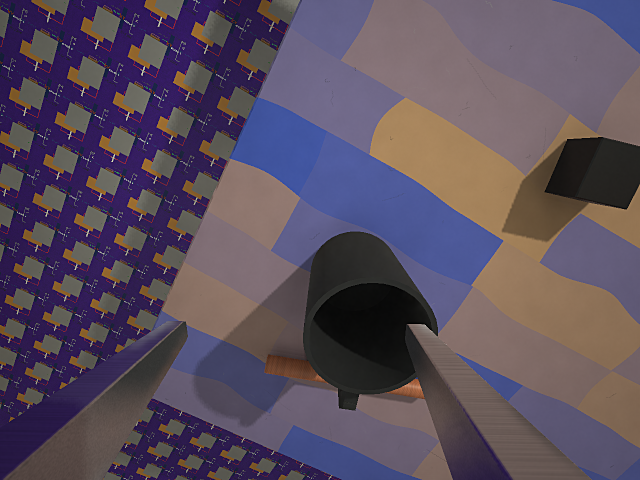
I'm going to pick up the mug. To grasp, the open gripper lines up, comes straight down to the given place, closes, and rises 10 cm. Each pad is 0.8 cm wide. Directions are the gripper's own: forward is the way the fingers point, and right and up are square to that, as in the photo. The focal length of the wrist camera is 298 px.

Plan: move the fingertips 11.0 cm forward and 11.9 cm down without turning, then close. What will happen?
It slips out as the fingers close.

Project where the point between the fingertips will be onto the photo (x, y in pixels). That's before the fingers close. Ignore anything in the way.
(310, 380)
